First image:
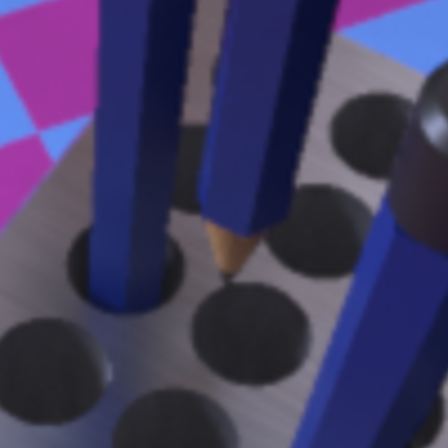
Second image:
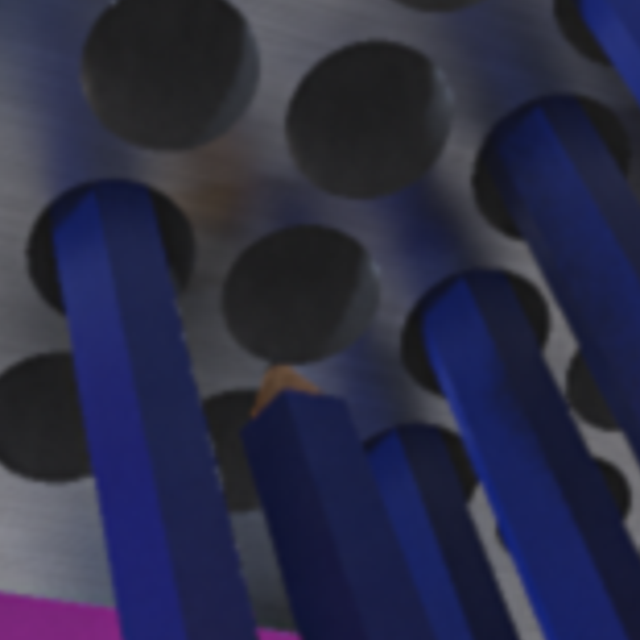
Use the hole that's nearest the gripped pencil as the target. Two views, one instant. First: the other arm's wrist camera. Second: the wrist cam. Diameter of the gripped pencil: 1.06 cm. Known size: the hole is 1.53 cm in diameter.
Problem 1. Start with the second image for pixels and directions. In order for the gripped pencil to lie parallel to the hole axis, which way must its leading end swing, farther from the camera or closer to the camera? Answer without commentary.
Closer
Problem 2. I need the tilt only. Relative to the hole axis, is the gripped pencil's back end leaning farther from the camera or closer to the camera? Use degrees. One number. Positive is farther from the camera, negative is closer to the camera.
-5
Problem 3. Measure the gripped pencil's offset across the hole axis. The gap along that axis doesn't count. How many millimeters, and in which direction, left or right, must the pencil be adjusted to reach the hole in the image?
4 mm, right
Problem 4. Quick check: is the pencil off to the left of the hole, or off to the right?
It's off to the left.
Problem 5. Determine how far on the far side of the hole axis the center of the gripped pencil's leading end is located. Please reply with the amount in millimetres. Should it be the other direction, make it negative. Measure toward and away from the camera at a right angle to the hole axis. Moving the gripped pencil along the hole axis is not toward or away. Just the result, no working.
-1
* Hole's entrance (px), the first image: (251, 333)
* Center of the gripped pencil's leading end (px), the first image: (226, 280)
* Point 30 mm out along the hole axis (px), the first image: (290, 179)
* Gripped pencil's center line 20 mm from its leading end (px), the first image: (251, 157)
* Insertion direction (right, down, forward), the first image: [-0.02, 0.41, 0.91]
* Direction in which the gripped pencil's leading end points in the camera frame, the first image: [-0.03, 0.50, 0.87]
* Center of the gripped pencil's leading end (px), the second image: (274, 362)
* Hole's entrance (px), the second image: (301, 296)
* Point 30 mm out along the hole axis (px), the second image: (366, 493)
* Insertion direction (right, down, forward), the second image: [-0.22, -0.66, 0.72]
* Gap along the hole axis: 10 mm
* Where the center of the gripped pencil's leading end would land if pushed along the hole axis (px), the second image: (255, 301)
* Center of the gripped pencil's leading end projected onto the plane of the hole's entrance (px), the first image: (217, 326)
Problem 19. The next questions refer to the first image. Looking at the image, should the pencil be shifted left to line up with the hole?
No
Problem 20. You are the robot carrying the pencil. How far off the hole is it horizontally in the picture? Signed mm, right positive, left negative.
-4 mm
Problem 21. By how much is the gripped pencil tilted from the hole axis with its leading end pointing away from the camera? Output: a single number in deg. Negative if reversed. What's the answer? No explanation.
-5
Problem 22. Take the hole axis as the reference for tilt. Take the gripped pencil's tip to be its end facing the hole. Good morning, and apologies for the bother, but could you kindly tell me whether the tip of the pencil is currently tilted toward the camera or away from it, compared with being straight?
Toward
